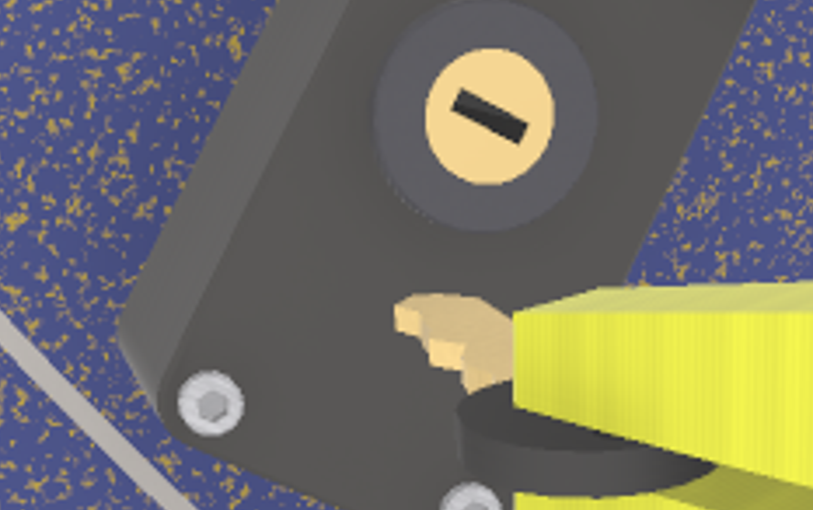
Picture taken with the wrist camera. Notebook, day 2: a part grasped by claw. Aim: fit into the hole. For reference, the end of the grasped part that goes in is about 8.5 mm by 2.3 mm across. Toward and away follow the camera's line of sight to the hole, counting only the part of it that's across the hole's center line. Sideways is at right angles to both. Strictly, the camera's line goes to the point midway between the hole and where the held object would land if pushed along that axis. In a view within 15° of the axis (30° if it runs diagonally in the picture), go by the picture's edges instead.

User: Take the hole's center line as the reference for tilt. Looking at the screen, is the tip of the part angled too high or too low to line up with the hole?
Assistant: Too high
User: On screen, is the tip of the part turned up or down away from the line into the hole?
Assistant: up
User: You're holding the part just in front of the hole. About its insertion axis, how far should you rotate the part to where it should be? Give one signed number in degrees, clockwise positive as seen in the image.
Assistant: +29°
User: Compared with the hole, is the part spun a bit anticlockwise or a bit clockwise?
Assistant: anticlockwise
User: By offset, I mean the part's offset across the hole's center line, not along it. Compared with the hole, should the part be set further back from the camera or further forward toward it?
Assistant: Further back
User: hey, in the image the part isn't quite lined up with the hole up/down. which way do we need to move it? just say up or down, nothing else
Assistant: up
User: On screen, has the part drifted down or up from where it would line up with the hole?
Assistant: Down
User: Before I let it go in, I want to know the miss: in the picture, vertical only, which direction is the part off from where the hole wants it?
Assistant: Down
